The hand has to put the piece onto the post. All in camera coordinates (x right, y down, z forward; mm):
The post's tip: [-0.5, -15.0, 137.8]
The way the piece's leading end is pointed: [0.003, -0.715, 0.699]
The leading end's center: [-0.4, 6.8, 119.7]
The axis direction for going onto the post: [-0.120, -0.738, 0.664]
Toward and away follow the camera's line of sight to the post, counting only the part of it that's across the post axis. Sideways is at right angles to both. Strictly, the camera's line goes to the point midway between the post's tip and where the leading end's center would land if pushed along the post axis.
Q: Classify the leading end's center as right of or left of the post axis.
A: left

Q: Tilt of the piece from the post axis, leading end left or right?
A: right

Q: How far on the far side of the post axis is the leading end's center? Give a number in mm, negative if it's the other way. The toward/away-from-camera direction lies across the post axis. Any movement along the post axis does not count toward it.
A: 0.8

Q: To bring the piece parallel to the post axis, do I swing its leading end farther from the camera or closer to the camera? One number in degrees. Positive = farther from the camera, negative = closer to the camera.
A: -3
